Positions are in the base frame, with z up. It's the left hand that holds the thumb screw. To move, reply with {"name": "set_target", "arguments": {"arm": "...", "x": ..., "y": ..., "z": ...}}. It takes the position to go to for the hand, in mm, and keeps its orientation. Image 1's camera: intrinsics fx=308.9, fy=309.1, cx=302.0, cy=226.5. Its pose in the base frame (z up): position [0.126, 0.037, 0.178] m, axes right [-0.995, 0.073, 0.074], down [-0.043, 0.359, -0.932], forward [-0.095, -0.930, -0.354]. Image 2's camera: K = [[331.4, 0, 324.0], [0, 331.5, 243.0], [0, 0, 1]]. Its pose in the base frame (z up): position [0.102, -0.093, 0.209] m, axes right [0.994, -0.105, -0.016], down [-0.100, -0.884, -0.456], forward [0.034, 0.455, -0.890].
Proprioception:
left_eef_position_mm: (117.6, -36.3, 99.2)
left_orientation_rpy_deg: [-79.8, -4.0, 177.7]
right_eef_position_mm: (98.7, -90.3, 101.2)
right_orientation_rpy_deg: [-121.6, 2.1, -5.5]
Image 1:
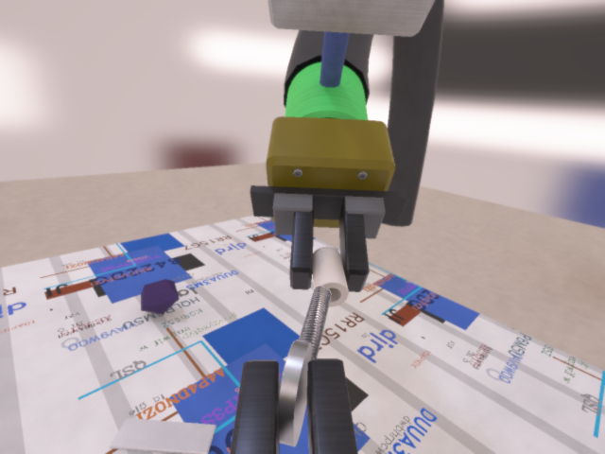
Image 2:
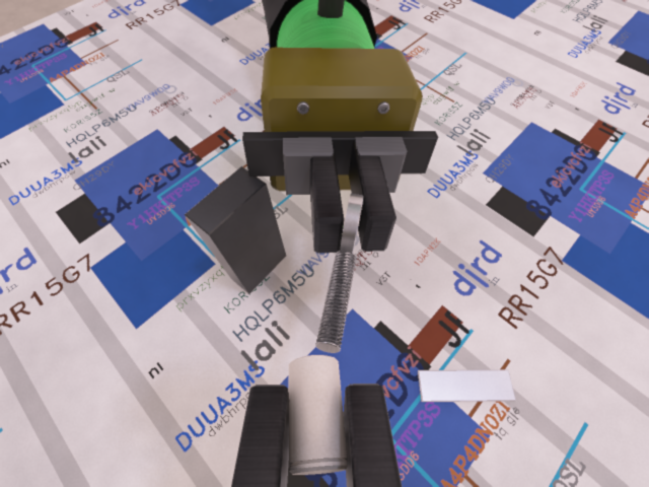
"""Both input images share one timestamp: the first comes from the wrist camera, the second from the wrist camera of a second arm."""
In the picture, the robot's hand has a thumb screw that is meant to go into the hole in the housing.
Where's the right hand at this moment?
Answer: (98.7, -90.3, 101.2)
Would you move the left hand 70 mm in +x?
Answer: {"name": "set_target", "arguments": {"arm": "left", "x": 187.6, "y": -36.3, "z": 99.2}}
